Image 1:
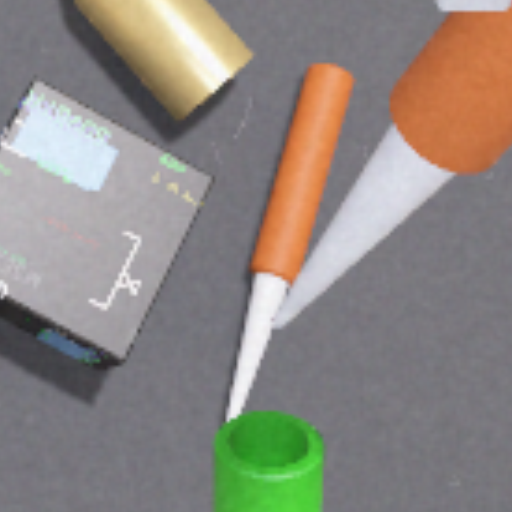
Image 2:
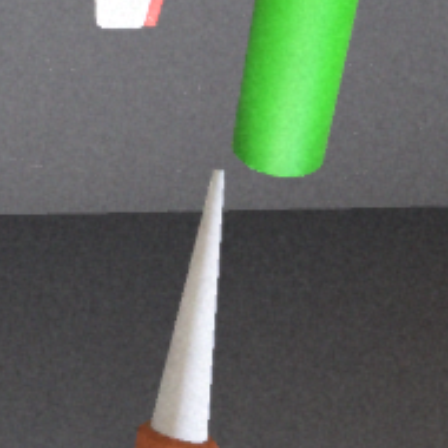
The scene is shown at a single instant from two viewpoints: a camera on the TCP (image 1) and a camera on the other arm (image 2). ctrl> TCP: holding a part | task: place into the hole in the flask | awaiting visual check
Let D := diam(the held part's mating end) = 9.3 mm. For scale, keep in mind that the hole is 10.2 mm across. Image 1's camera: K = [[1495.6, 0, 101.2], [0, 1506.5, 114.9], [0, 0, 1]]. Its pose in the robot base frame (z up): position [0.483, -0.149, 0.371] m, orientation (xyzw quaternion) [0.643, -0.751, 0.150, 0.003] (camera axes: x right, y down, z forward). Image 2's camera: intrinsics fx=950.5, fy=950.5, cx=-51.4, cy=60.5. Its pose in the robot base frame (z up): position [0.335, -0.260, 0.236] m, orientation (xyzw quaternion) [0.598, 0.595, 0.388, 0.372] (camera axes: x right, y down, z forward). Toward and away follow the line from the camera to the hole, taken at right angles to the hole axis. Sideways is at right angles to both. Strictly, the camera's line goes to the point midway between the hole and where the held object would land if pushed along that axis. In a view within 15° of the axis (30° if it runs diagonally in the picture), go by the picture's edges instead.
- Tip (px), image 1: (278,321)
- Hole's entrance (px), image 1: (269,441)
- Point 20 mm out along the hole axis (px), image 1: (273,304)
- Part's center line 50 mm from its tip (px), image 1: (468,95)
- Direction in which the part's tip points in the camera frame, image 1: [-0.30, 0.57, 0.76]
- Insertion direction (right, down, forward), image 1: [0.02, 0.91, 0.42]
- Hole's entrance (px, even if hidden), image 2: (276,152)
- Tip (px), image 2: (218,170)
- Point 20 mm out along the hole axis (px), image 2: (257,252)
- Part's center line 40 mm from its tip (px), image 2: (182,405)
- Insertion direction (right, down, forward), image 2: [-0.01, -0.88, -0.47]
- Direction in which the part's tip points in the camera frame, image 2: [0.17, -0.98, 0.07]
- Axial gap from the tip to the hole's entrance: 10.4 mm
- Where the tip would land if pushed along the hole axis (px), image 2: (227,118)
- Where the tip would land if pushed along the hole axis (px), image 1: (275,389)
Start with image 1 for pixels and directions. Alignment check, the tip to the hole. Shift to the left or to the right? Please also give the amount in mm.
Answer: Left, 0.6 mm
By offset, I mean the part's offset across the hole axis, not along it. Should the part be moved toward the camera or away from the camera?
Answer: toward the camera
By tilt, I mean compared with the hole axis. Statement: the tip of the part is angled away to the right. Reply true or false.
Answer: false
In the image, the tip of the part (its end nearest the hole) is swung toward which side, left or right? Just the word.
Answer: left
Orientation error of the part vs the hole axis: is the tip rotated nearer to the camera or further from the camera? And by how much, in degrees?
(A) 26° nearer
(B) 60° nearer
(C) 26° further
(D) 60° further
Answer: C
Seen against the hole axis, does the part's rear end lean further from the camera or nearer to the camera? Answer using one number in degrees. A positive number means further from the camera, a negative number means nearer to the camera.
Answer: -26
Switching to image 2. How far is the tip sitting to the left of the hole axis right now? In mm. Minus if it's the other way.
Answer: 8.4
